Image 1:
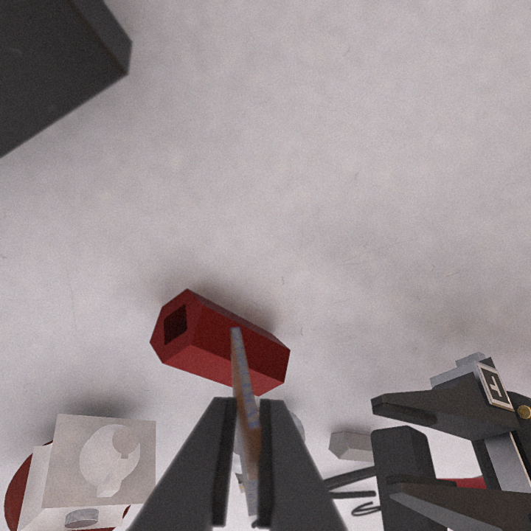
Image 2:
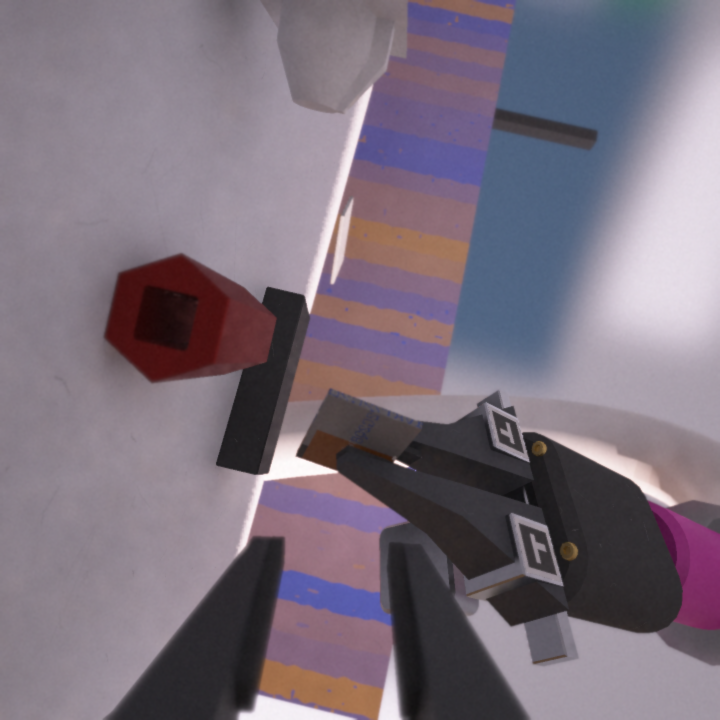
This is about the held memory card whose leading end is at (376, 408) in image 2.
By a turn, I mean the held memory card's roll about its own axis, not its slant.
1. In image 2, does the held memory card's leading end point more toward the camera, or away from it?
Toward

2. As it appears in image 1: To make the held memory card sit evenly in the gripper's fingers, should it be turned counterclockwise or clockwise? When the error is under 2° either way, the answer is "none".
Clockwise

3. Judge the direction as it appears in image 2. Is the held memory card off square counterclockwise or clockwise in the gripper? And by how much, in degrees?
Clockwise, 12.2°

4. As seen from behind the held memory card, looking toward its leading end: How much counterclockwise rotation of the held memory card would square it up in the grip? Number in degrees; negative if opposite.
-12.2

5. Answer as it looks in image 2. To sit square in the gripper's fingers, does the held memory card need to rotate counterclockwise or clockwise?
Counterclockwise
